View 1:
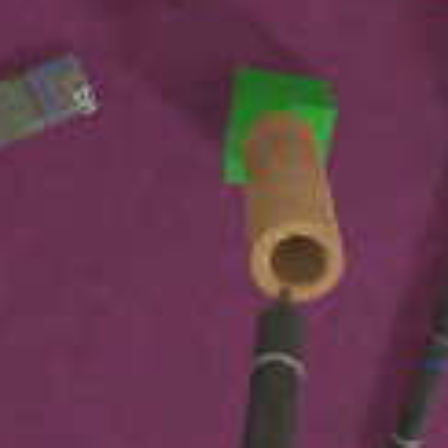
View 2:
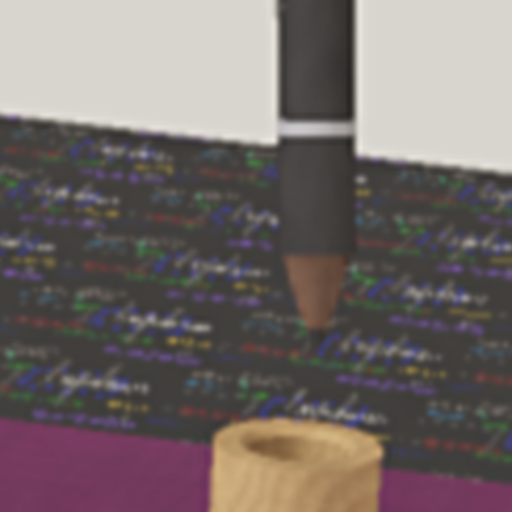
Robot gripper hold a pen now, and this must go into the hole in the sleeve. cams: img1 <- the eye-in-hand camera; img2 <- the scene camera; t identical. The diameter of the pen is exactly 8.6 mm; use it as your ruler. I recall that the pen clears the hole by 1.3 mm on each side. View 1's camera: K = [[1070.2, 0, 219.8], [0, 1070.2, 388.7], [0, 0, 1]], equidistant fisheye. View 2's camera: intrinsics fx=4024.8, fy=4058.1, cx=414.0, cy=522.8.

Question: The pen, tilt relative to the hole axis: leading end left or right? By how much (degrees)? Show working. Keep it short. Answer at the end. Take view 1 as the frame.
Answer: Leading end at (285, 287)
30 mm back along its center line: (273, 400)
If it were straight, that would be at (297, 384)
The difference has a component of 25.4 px left
At about 6.12 px/mm, that's 25.4 / 6.12 = 4.2 mm
Its rear end leans asin(4.2 / 30) = 8° that way, so its leading end points right
Answer: right, 8 degrees

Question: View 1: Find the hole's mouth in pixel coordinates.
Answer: (297, 262)

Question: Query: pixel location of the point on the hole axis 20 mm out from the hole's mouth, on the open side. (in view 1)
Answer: (305, 319)

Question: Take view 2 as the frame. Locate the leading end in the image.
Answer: (316, 351)

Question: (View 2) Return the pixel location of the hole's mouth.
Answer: (297, 444)

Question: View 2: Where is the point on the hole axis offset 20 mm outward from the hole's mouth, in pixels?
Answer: (308, 263)

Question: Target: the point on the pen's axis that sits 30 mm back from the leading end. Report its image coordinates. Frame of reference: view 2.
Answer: (316, 70)

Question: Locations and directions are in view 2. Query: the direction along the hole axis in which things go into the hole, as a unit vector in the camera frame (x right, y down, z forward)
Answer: [-0.07, 0.95, 0.31]

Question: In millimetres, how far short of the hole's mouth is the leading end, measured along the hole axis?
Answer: 9.7 mm

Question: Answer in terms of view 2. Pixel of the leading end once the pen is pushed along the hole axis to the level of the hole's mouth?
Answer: (311, 438)

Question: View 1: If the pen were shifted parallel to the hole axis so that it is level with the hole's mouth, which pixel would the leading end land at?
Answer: (282, 260)
